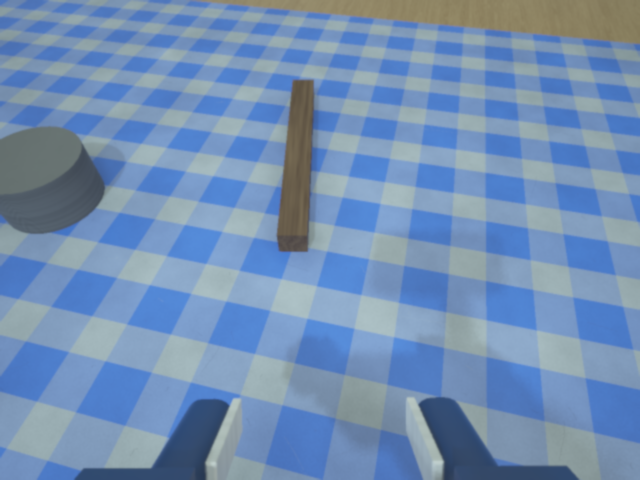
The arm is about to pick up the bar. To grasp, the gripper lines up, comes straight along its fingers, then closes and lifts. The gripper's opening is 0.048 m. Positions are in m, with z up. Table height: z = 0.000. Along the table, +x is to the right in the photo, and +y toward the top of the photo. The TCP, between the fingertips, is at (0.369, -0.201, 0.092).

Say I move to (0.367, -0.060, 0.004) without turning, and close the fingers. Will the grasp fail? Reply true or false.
true

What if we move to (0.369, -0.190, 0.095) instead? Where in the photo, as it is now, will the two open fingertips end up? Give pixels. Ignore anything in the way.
(244, 375) and (402, 374)

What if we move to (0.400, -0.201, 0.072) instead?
(344, 432) and (489, 431)
